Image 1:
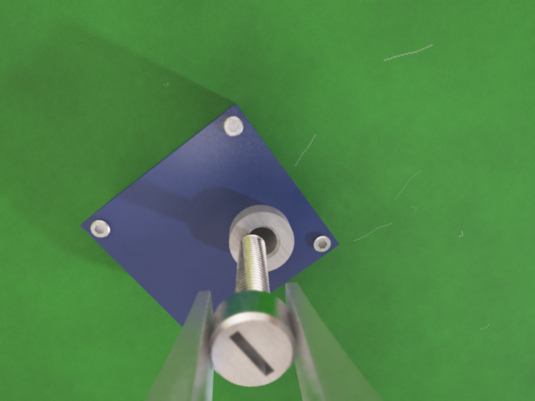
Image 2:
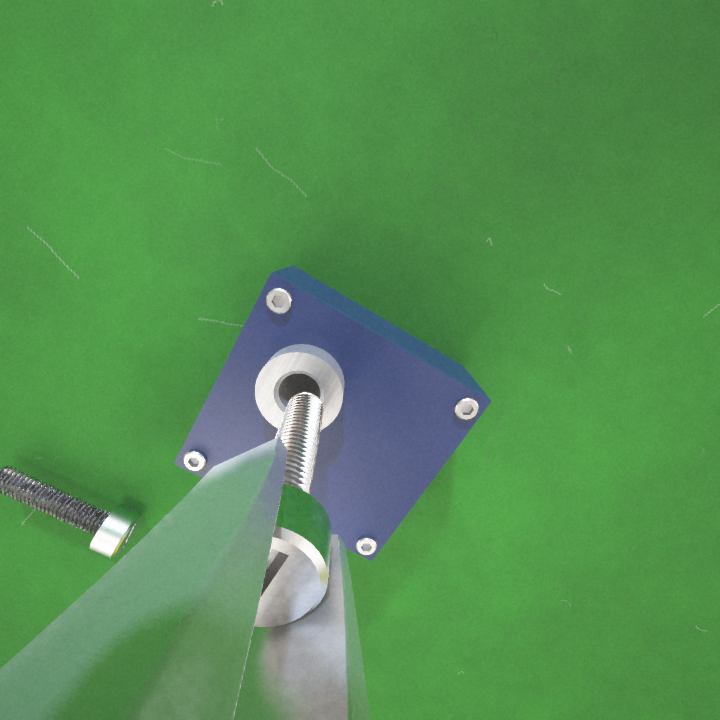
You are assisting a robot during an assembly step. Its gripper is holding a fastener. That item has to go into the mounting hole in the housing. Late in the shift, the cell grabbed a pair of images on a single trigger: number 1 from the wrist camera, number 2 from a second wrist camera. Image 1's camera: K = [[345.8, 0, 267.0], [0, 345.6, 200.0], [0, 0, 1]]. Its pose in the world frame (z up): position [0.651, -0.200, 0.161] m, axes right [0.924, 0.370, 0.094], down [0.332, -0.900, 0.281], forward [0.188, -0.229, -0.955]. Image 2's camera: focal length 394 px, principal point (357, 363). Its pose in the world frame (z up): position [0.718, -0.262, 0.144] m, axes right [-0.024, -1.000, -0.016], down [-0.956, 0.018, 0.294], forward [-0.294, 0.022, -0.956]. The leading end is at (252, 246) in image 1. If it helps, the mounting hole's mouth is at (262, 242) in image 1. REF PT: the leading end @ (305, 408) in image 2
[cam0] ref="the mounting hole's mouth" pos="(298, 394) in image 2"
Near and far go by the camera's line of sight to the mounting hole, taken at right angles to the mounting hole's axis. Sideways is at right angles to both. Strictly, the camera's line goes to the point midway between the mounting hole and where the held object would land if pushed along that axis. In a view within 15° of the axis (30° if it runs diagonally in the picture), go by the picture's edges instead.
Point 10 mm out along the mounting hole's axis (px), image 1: (264, 254)
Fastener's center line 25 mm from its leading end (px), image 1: (252, 281)
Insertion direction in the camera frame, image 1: [-0.09, -0.28, 0.95]
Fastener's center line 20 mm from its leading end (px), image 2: (295, 447)
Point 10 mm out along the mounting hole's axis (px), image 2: (292, 409)
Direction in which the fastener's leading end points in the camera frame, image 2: [-0.01, -0.34, 0.94]
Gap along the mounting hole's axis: 1.7 mm
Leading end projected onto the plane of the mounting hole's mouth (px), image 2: (306, 405)
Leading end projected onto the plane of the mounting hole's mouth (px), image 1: (251, 244)
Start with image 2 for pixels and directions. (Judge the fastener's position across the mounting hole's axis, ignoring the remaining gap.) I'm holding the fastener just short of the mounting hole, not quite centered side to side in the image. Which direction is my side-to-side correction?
Leftward.
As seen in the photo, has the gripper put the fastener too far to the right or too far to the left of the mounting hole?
It has put it too far to the right.
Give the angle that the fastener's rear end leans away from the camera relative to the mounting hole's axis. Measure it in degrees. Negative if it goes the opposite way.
2
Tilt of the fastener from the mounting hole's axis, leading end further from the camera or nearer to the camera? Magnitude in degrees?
Nearer, 2 degrees
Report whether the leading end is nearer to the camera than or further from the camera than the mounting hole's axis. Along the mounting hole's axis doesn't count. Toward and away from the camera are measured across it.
Further
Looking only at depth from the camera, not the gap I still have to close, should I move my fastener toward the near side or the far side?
Toward the near side.
